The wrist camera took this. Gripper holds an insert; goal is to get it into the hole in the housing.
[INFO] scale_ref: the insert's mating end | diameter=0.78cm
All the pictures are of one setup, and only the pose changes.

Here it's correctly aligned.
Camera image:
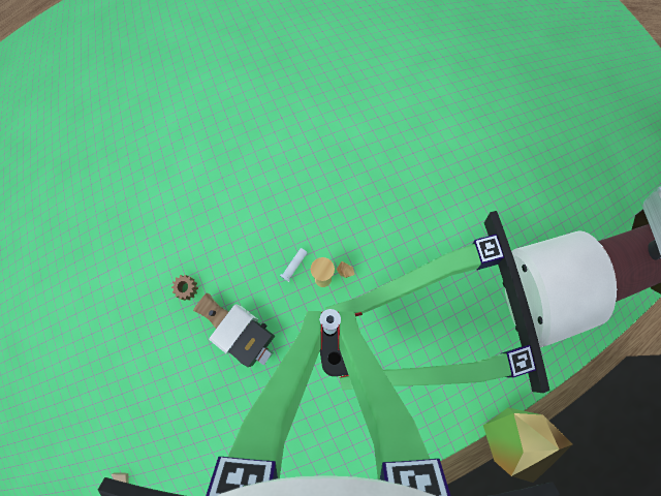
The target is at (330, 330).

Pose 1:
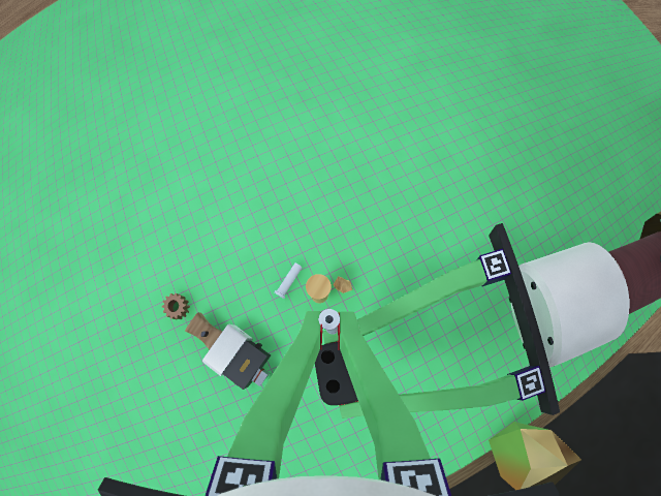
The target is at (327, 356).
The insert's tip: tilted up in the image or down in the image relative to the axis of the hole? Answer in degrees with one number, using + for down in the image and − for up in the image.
0
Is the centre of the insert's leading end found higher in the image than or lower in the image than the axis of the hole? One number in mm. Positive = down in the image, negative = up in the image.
-17.1
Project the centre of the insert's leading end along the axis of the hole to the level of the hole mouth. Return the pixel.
(332, 327)
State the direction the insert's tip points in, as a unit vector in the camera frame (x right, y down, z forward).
[0.05, 0.35, 0.94]

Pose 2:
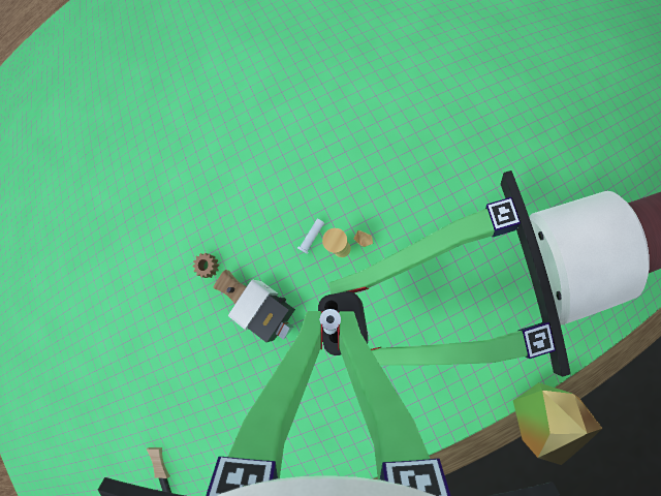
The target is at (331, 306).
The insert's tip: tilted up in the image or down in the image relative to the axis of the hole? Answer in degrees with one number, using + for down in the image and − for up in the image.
6
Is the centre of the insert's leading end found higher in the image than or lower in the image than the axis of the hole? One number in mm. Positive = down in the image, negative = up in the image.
12.3
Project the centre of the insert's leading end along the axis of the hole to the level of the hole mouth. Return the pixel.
(330, 327)
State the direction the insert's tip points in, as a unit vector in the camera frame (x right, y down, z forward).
[0.00, 0.35, 0.94]
